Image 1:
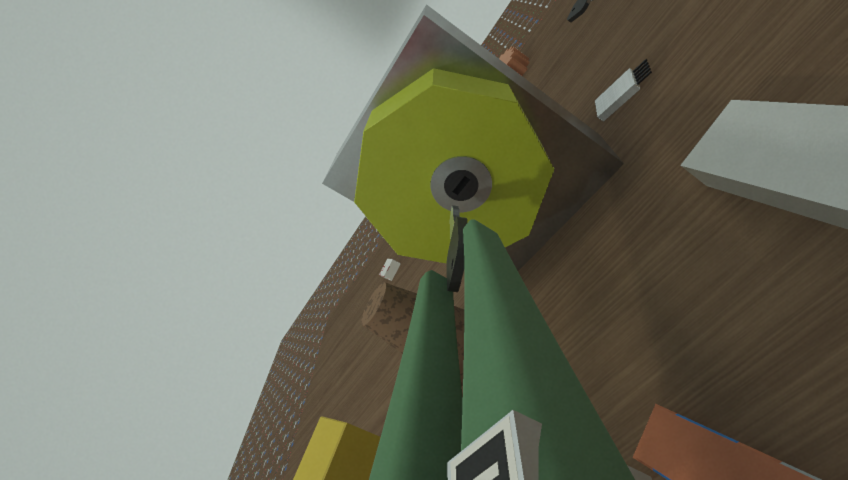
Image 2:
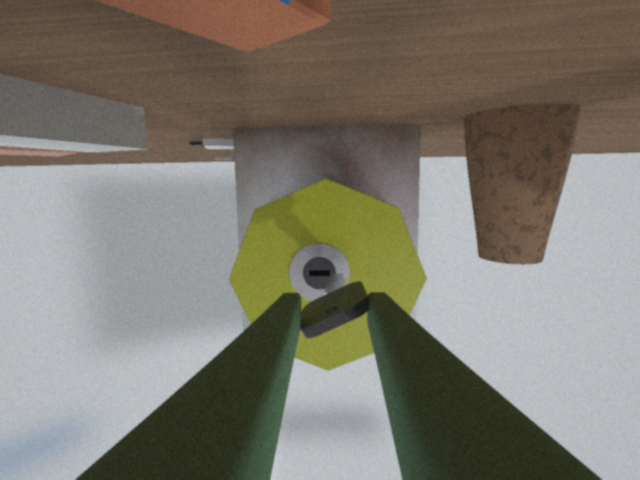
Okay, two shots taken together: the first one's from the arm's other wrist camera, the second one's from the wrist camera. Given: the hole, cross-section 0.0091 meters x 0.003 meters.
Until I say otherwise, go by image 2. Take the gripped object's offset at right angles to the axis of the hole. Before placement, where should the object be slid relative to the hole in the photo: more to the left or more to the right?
It should be slid more to the left.
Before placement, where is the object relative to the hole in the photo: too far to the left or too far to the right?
It's too far to the right.
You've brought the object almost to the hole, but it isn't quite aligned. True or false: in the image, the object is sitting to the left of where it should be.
False
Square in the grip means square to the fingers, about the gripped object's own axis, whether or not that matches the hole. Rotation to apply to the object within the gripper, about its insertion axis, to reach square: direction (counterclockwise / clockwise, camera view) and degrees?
clockwise, 25°
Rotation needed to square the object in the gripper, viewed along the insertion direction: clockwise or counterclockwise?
Clockwise
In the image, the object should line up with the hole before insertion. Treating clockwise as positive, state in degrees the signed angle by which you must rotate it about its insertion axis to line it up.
+25°
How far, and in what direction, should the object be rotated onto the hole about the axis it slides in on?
25 degrees clockwise
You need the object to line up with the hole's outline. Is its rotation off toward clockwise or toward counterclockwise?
It's off toward counterclockwise.
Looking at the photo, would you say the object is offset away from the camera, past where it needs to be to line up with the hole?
No
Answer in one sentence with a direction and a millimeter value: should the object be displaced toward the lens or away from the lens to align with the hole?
It should be displaced 1.2 mm away from the lens.
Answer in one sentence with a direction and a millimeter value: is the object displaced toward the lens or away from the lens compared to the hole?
It is displaced 1.2 mm toward the lens.
